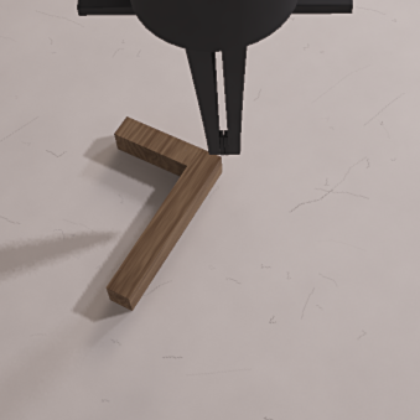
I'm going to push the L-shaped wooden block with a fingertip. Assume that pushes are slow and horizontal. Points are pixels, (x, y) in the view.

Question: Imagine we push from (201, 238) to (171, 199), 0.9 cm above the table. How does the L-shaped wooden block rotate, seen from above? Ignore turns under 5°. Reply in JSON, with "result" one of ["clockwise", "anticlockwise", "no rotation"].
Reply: {"result": "no rotation"}
